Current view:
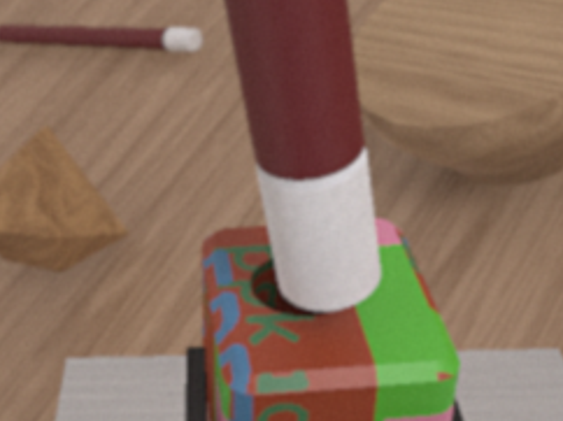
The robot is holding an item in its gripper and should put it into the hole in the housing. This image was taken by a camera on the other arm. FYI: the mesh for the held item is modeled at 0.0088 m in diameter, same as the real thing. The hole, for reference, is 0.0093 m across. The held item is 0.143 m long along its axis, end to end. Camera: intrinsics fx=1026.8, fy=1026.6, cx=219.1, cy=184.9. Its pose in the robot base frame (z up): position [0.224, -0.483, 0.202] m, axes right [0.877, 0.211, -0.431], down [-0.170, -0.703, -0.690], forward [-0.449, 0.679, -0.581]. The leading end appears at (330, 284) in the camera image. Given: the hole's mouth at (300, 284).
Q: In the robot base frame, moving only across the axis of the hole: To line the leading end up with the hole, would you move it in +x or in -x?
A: -x
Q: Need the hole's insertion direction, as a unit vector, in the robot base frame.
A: [-0.38, -0.23, -0.89]
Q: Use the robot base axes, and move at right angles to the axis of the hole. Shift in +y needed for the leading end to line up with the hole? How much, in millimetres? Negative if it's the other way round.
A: 3.6
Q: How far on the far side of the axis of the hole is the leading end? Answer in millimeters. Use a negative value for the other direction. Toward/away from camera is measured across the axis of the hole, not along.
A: -4.0
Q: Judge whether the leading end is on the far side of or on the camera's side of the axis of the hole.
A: Camera's side
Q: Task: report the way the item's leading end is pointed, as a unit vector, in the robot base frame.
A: [-0.23, -0.15, -0.96]
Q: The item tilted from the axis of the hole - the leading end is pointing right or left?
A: Right
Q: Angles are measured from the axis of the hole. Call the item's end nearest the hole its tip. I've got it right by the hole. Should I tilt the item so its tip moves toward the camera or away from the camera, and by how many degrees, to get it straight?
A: Tip toward the camera, 4°
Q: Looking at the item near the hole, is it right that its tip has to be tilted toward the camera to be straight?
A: Yes
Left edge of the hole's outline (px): (250, 280)
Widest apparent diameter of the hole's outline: 101 px
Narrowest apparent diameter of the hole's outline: 62 px
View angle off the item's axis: 49°
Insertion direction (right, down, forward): [0.00, 0.84, 0.54]
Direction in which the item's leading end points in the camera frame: [0.18, 0.81, 0.56]
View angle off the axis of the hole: 52°
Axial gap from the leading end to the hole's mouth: 3.3 mm
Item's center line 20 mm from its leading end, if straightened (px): (345, 78)
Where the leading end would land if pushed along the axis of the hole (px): (328, 314)
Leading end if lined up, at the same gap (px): (301, 254)
